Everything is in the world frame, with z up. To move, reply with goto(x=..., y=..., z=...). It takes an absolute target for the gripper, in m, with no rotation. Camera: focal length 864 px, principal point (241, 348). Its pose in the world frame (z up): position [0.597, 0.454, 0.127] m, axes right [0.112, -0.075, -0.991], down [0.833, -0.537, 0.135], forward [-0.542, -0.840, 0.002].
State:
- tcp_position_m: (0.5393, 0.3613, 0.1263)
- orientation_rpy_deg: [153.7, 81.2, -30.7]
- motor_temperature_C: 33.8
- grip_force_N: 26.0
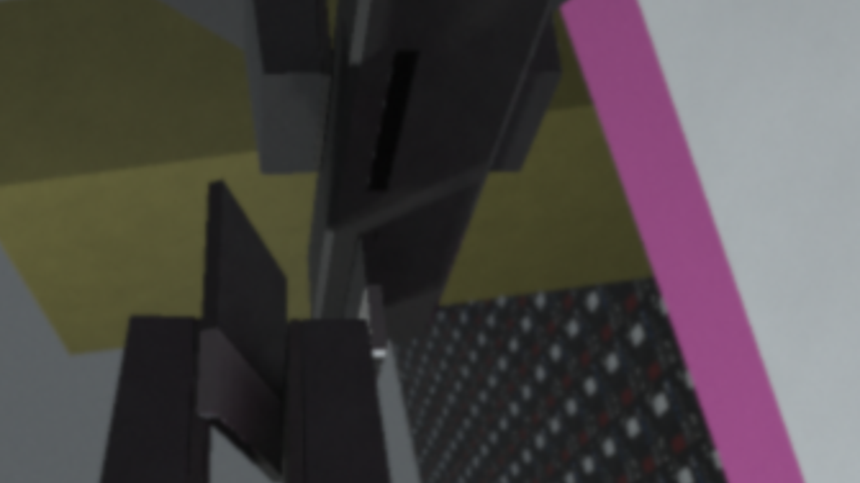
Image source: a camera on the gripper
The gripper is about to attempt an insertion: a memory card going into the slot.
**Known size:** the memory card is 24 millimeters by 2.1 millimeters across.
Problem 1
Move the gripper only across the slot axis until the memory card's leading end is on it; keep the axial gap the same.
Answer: goto(x=0.5421, y=0.3756, z=0.1081)
